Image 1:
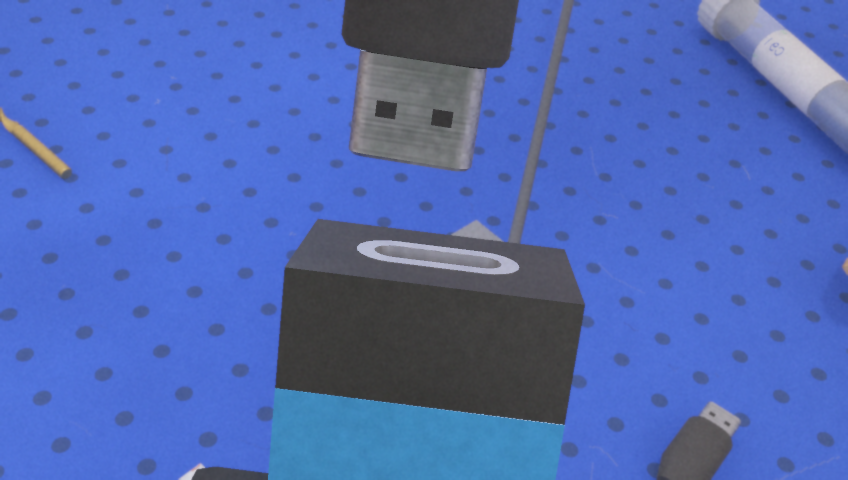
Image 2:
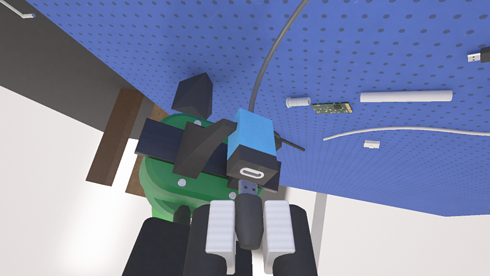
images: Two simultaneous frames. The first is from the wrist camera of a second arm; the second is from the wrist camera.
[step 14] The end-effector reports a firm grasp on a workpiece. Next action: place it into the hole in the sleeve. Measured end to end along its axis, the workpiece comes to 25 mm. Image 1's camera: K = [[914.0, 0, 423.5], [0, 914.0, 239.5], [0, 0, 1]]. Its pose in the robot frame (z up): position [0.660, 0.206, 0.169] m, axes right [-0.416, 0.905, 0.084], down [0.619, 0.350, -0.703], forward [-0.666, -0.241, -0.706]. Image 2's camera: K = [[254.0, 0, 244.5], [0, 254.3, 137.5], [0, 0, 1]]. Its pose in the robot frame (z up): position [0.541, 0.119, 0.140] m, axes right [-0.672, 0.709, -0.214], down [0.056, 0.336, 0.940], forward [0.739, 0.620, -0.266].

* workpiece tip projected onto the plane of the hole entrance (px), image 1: (399, 248)
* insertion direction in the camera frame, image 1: [-0.11, 0.96, 0.26]
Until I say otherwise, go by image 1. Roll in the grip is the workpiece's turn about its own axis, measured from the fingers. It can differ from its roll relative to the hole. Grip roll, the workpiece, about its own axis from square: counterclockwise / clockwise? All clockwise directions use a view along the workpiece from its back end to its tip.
clockwise
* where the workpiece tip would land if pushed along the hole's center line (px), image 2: (247, 170)
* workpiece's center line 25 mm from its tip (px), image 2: (250, 246)
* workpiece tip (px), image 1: (409, 160)
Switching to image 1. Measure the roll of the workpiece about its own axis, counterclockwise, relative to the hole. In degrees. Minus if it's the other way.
-3
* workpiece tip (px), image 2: (247, 182)
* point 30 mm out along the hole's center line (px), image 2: (254, 245)
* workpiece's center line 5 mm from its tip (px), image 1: (419, 85)
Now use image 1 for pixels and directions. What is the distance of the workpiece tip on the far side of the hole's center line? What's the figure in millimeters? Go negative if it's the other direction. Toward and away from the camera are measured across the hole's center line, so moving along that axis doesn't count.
1.1
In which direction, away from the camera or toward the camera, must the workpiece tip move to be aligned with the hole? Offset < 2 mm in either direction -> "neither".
neither
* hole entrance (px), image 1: (438, 257)
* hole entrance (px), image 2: (252, 173)
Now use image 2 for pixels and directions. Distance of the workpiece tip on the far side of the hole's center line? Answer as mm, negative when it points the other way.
-2.2
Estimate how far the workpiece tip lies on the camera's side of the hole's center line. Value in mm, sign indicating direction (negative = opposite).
2.2
